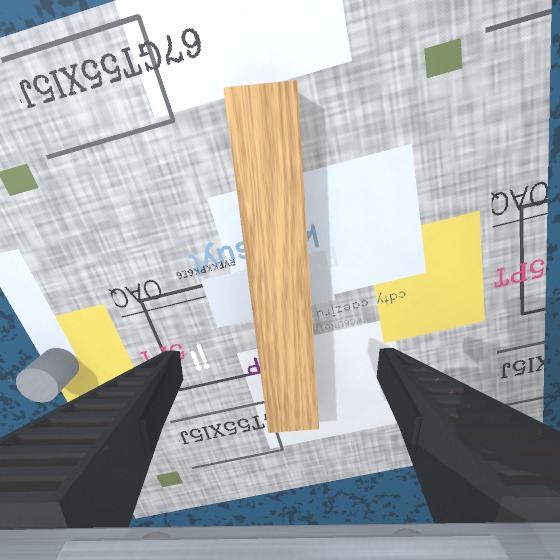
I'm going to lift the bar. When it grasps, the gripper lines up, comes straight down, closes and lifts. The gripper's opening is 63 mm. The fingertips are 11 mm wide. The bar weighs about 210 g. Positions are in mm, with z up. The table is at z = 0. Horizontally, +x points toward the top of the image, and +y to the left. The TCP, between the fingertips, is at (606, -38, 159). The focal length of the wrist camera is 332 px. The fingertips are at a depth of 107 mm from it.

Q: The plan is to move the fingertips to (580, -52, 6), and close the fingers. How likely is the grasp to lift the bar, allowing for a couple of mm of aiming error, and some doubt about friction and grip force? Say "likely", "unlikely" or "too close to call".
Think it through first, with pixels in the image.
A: Open fingertips: (257, 279) and (337, 278)
Their height above the table: 6 mm
Way in: a finger hits the bar at (254, 298).
Answer: unlikely

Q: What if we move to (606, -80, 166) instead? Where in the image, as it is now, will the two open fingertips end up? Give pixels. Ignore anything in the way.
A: (315, 378) and (523, 376)

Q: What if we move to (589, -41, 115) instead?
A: (219, 341) and (354, 340)

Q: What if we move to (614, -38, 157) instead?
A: (182, 339) and (379, 337)

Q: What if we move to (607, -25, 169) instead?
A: (128, 383) and (343, 381)

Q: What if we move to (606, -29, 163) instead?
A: (149, 372) and (352, 370)

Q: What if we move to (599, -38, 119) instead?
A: (207, 327) and (350, 326)

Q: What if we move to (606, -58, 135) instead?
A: (251, 328) and (413, 327)

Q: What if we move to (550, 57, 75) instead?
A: (73, 364) and (175, 363)
